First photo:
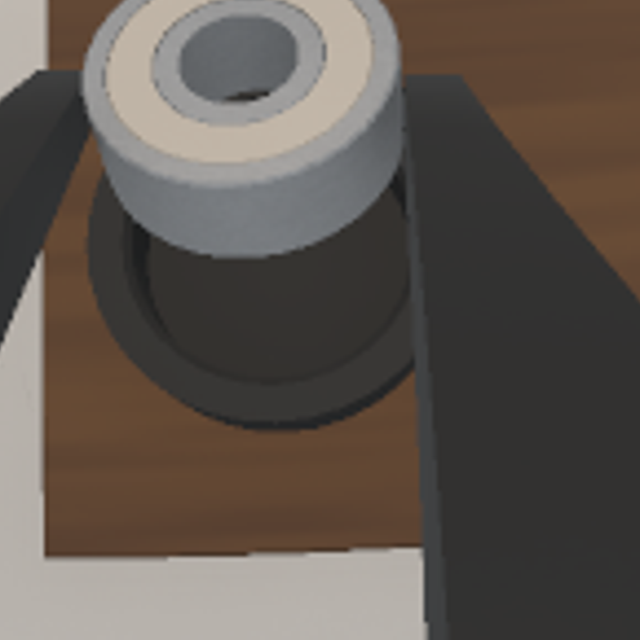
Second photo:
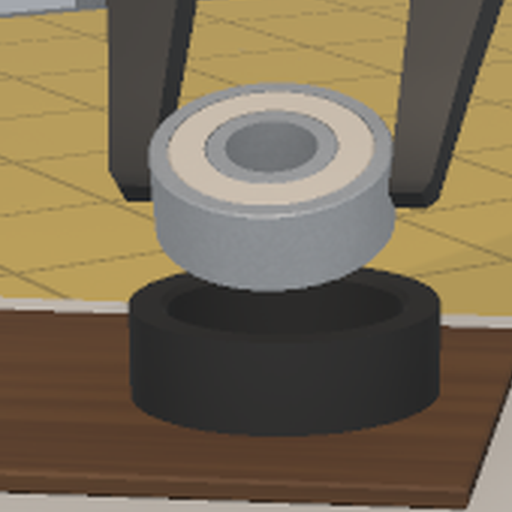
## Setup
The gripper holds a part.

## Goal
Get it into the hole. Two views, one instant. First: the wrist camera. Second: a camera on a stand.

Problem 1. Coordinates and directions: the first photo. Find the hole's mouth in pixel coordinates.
(270, 236)
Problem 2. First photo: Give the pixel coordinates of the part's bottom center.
(253, 133)
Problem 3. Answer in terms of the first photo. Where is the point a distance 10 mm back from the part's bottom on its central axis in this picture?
(240, 67)
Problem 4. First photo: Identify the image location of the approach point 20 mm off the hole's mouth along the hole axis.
(251, 187)
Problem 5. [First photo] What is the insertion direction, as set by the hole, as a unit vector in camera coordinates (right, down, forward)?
[0.09, 0.36, 0.93]
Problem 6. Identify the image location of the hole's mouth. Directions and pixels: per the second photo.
(285, 300)
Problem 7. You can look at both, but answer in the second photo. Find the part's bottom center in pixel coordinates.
(276, 219)
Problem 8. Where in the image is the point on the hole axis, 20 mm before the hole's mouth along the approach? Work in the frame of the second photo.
(284, 152)
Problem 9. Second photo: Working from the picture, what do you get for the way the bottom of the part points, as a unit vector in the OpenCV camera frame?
[-0.06, 0.79, 0.60]
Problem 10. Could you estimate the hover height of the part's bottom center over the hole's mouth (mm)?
13 mm
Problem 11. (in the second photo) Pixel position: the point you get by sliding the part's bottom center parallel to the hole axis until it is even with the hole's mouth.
(277, 316)
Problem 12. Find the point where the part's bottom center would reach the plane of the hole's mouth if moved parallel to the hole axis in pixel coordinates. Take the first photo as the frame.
(265, 168)
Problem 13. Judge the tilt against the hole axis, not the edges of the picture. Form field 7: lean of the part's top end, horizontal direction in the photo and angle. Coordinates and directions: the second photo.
Left, 2°
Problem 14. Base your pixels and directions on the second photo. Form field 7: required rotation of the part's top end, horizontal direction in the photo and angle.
Right, 2°
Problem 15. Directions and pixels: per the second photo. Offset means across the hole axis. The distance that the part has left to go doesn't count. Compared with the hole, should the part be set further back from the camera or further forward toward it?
Further back
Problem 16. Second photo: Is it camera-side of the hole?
Yes.
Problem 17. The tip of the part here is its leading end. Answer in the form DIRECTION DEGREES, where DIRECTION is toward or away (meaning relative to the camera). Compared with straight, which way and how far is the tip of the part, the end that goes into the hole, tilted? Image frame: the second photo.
away 21
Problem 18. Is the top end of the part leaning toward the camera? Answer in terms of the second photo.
Yes
